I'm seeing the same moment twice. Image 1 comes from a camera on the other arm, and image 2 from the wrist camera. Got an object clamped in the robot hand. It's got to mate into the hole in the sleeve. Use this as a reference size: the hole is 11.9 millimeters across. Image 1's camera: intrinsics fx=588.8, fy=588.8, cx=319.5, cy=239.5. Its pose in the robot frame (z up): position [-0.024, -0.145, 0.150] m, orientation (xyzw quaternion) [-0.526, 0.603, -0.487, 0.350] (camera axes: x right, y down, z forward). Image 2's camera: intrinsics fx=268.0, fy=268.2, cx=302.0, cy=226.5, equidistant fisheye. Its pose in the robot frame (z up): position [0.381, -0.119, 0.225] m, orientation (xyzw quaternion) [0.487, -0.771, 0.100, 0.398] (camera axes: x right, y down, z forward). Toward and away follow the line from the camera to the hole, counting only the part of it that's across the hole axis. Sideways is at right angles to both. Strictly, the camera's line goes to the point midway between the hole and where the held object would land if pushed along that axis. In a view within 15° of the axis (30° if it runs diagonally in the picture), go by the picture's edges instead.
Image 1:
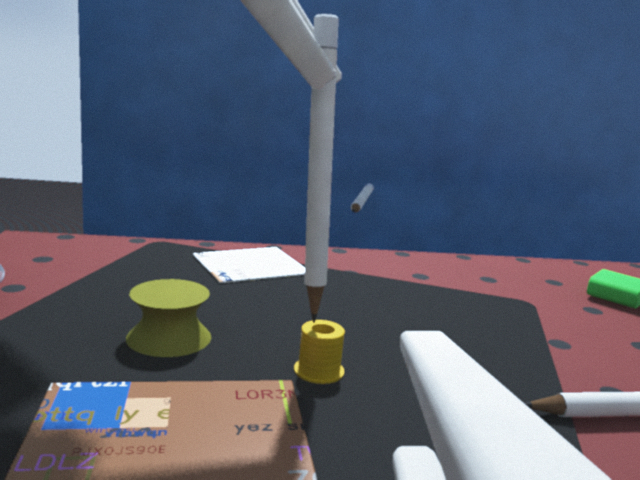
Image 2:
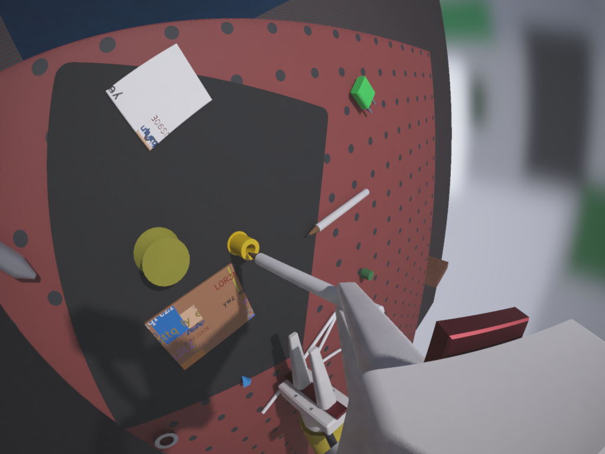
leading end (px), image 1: (313, 322)
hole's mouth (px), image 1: (323, 328)
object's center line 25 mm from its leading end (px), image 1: (315, 274)
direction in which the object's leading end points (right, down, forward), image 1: [-0.04, 0.98, 0.21]
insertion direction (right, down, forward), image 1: [-0.09, 0.96, 0.28]
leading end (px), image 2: (248, 252)
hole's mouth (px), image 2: (250, 249)
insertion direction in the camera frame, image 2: [-0.71, -0.23, 0.66]
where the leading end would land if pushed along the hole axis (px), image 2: (246, 251)
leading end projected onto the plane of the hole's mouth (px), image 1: (313, 328)

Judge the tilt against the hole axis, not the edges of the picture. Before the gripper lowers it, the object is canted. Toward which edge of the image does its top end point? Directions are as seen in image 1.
Left

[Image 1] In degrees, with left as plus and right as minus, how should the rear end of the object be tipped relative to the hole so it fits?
-3°

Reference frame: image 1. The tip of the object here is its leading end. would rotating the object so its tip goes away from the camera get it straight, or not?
yes

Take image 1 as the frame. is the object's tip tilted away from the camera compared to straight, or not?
no

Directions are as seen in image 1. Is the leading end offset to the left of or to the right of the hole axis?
left

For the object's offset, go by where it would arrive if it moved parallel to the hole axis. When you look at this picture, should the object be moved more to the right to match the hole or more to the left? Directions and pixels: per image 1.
right

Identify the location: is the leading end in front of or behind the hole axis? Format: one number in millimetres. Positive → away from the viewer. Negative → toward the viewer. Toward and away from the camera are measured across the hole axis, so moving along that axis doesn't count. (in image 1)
-0.3

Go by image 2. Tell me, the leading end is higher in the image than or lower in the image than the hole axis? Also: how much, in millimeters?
3.6 mm lower
